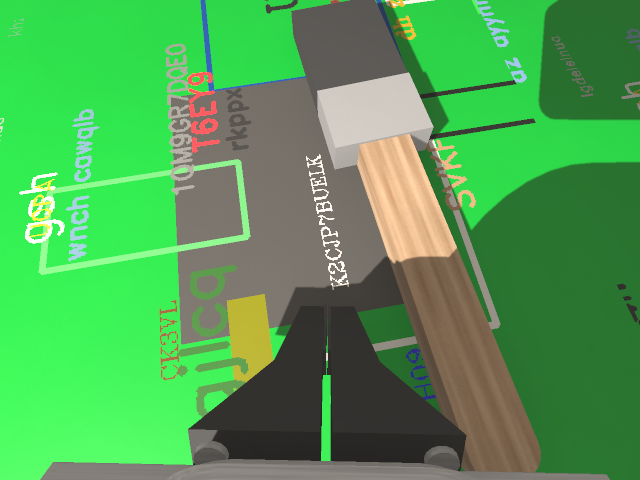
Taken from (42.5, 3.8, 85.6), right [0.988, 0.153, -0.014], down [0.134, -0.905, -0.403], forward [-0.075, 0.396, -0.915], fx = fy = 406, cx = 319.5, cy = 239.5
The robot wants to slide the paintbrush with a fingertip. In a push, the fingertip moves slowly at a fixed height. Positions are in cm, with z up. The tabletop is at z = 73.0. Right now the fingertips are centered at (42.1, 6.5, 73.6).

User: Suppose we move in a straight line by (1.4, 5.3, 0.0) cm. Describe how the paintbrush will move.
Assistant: It slides, and turns counterclockwise by about 10° (seen from above).

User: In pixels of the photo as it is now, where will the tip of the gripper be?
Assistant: (391, 173)
